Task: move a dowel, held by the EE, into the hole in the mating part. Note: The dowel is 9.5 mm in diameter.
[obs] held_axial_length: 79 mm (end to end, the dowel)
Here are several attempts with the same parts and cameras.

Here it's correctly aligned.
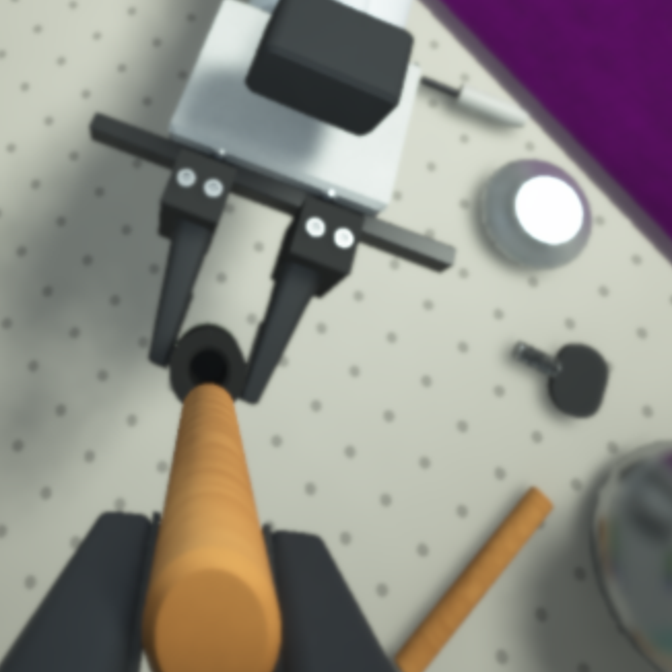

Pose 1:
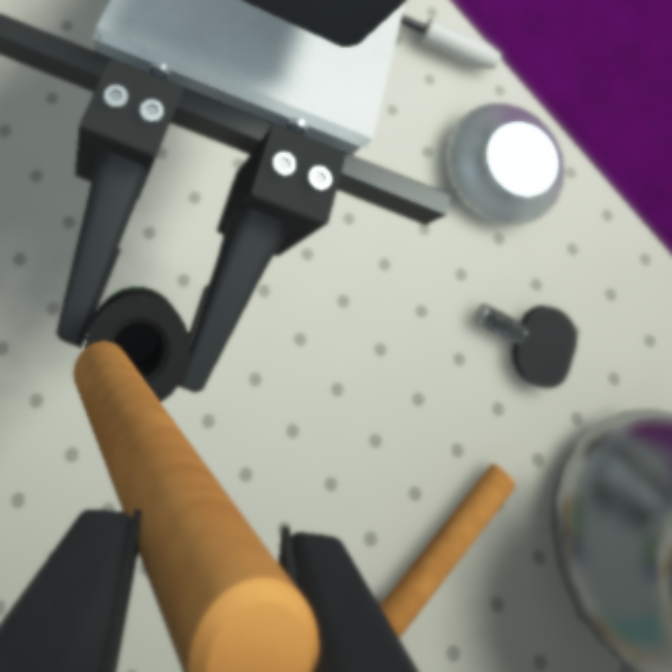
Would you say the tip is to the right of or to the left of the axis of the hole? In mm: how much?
Left, 7 mm
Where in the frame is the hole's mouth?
(137, 351)

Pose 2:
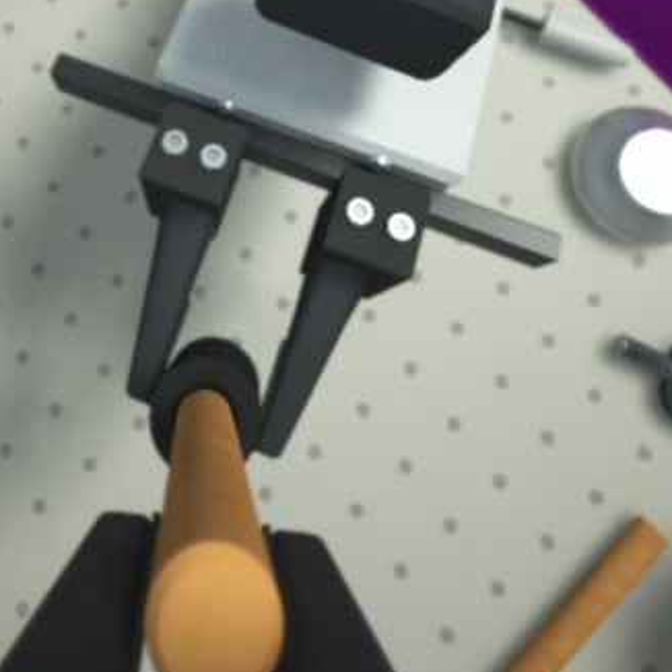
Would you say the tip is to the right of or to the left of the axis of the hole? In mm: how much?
0 mm
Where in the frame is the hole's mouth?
(204, 418)

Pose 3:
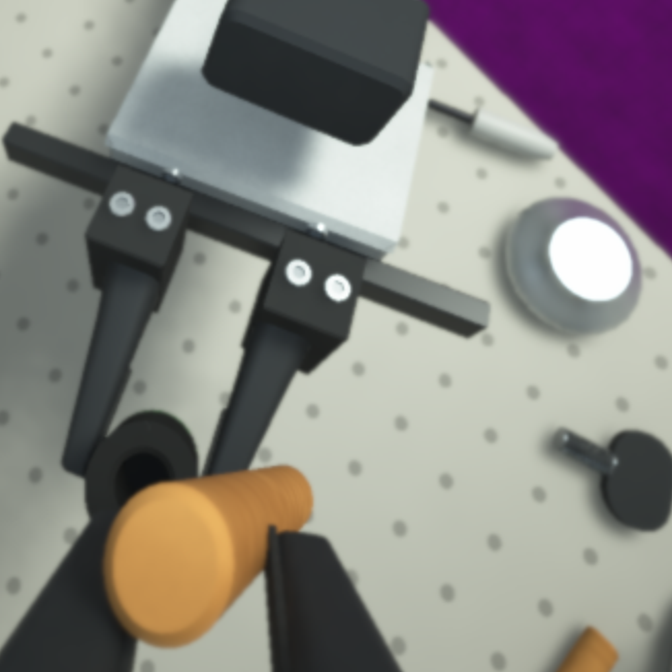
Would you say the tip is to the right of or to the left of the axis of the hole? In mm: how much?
Right, 24 mm
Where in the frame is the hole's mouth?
(141, 485)

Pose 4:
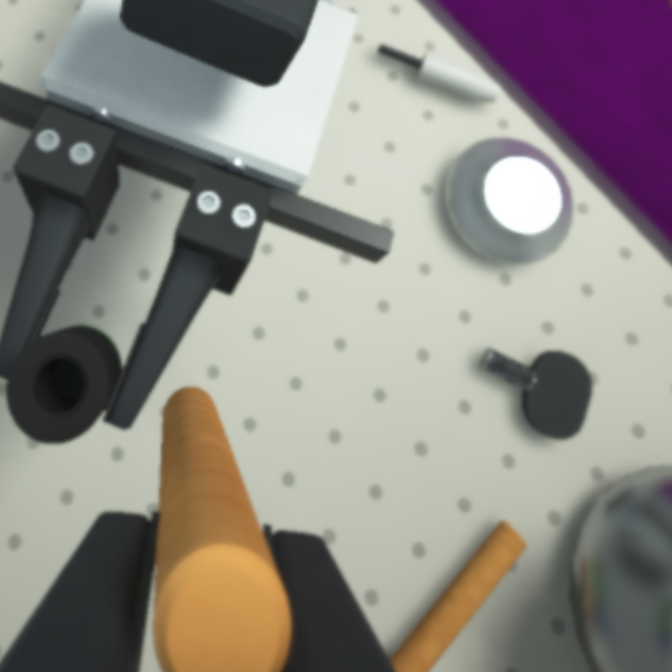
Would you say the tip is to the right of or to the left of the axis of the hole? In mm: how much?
Right, 26 mm
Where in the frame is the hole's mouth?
(57, 386)

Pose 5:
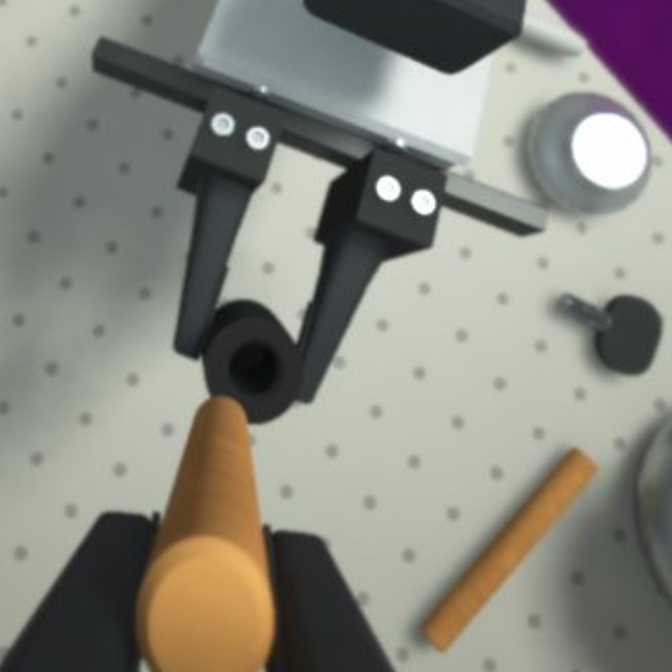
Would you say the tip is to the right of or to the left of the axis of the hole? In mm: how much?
Left, 9 mm
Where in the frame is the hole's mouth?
(253, 370)

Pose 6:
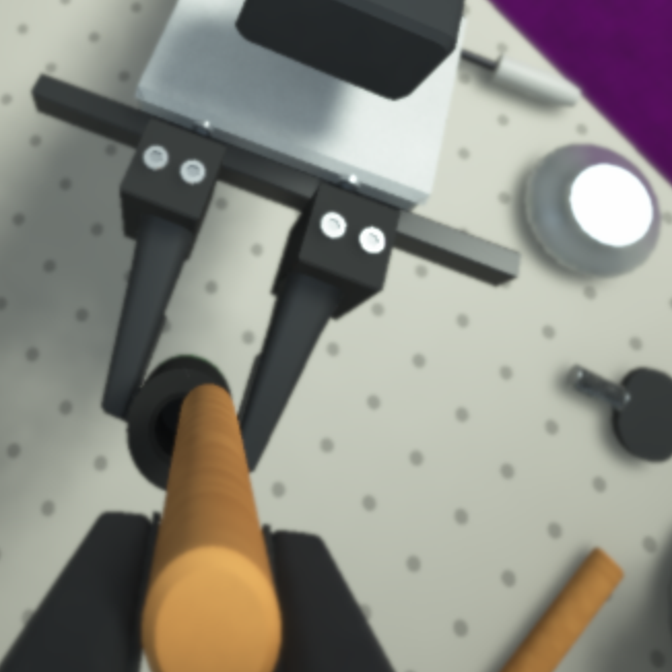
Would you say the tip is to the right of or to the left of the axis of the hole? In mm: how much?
Right, 5 mm
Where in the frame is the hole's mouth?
(181, 429)

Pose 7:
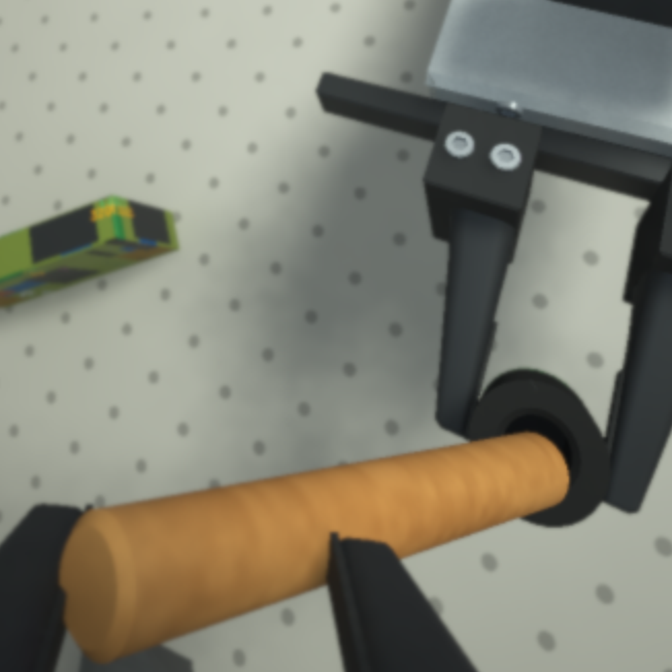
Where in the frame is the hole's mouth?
(537, 451)
